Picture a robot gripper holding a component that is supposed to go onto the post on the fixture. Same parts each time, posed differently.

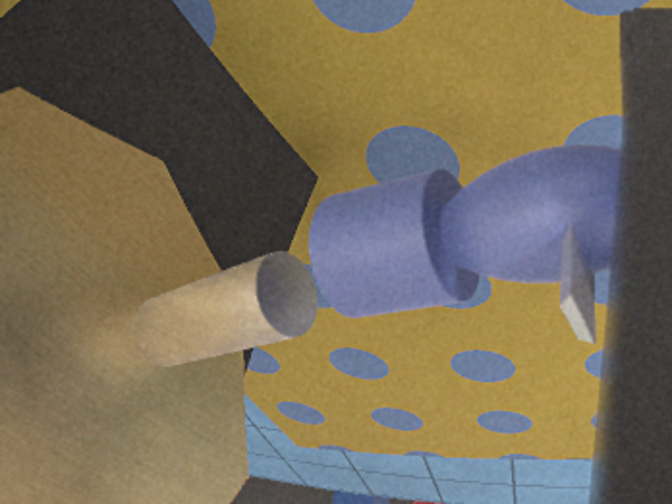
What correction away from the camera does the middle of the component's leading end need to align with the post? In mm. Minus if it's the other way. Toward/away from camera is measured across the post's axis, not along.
-3
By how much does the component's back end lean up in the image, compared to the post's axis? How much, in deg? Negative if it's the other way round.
-5
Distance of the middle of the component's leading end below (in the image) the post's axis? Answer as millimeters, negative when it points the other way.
-3
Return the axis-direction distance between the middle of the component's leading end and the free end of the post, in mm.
11

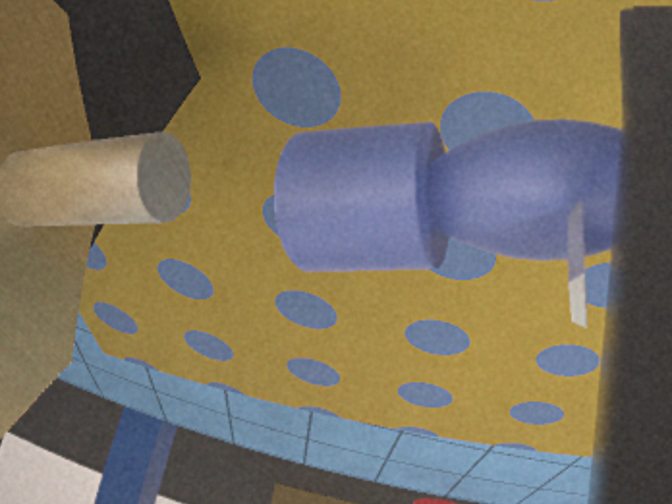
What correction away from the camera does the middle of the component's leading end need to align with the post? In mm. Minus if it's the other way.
0
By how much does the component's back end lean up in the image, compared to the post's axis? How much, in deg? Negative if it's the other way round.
1
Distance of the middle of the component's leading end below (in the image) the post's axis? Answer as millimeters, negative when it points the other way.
5
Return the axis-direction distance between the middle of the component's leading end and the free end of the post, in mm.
26

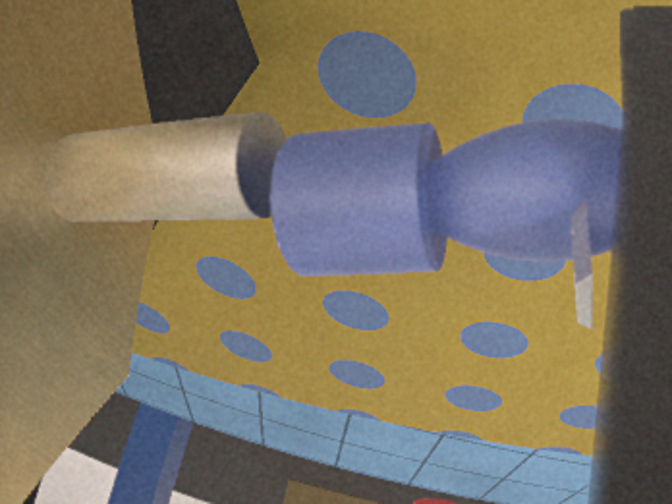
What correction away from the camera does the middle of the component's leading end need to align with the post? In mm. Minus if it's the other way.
-4
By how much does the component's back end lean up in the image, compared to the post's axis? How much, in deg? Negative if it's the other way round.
2
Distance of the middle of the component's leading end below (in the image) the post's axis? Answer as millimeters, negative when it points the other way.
5
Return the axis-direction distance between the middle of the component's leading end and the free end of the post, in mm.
3

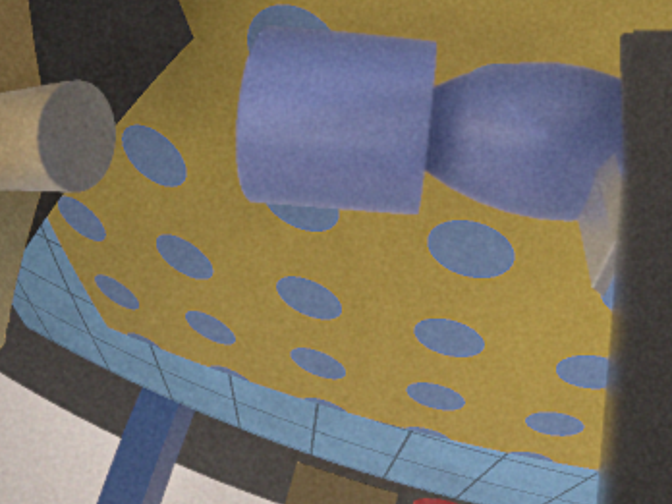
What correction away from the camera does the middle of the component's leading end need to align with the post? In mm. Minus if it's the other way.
-4
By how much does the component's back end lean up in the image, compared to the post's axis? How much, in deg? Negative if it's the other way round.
-6
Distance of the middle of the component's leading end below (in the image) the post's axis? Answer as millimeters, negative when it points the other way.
-1
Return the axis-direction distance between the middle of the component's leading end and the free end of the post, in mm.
27
